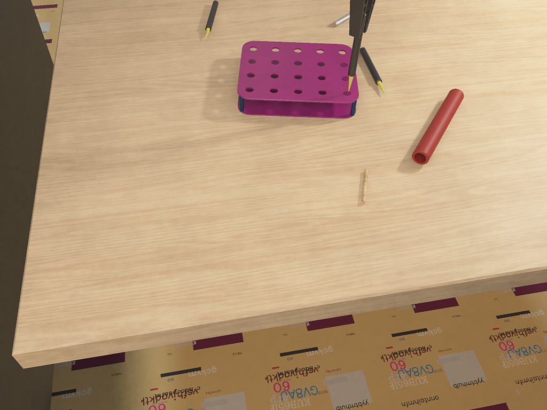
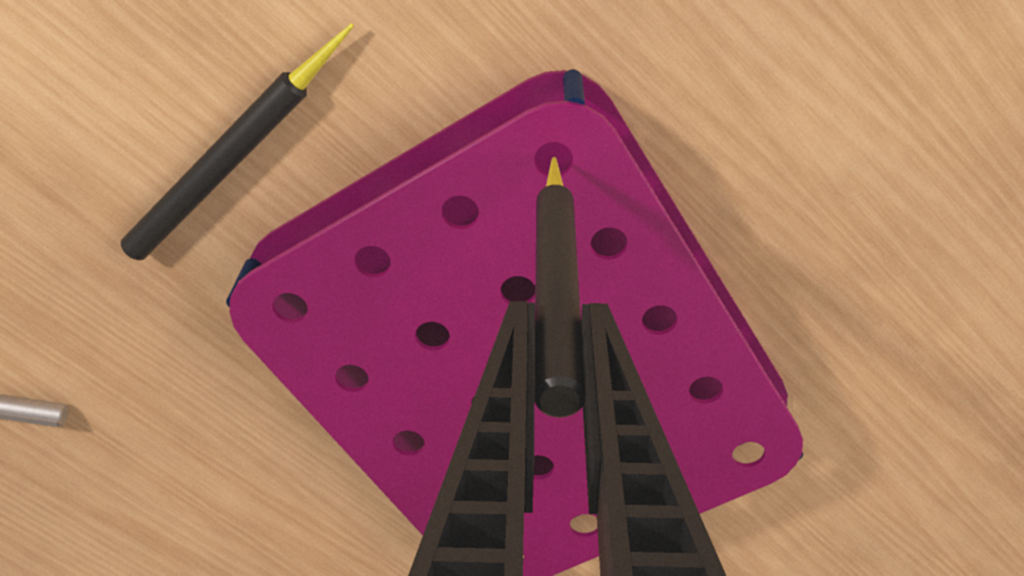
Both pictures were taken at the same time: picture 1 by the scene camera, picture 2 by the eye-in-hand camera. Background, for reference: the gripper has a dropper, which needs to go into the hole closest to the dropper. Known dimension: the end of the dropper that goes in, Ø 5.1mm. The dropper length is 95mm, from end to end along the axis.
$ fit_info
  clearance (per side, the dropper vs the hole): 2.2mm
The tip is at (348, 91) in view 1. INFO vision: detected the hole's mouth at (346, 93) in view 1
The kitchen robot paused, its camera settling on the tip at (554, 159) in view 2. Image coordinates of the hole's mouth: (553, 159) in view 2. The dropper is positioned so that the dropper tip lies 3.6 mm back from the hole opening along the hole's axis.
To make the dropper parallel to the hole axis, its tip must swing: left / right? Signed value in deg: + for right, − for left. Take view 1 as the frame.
0.3

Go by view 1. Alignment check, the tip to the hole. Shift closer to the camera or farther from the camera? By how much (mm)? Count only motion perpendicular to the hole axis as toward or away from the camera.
Farther, 0.7 mm

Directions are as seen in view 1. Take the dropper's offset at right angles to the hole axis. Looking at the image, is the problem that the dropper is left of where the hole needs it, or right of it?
It's right of it.

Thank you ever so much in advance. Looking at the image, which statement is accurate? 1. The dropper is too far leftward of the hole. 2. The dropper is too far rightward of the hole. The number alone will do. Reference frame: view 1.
2
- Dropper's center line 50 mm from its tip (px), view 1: (355, 52)
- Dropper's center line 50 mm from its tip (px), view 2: (556, 262)
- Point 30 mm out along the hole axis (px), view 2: (555, 216)
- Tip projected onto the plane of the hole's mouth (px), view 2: (553, 153)
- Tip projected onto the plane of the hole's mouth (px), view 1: (348, 93)
